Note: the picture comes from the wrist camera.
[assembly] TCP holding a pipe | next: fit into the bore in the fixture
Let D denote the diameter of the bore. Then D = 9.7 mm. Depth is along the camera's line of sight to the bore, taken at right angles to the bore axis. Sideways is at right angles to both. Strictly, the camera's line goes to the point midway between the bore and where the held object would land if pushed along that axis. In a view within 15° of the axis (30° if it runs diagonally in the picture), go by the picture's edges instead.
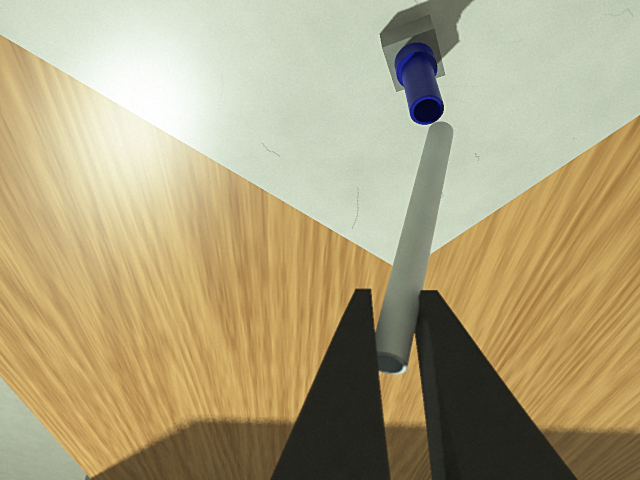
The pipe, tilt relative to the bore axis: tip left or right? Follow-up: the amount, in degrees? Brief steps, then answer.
Tip at [440, 132]
50 mm back along its center line: [419, 225]
If it were straight, that would be at [468, 231]
The difference has a component of 45.0 px left
At about 3.5 px/mm, that's 45.0 / 3.5 = 12.9 mm
Its back end leans asin(12.9 / 50) = 15° that way, so its tip points right
So: Right, 15 degrees

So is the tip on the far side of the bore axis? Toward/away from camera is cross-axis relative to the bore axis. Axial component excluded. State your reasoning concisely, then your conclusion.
Tip at [440, 132], bore at [427, 111]
Gap along the axis ≈ 3.7 mm
Pushed straight in, it lands at [439, 126]
Its miss has a component of 18.5 px away from the camera
Scale that way ≈ 2.29 px/mm
Offset = 18.5 / 2.29 = 8.1 mm
So: Yes

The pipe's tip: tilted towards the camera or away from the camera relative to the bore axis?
Away

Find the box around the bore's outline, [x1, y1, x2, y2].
[413, 98, 440, 122]

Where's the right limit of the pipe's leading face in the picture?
[453, 130]

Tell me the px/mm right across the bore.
2.9

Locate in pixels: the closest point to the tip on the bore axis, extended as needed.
[428, 116]
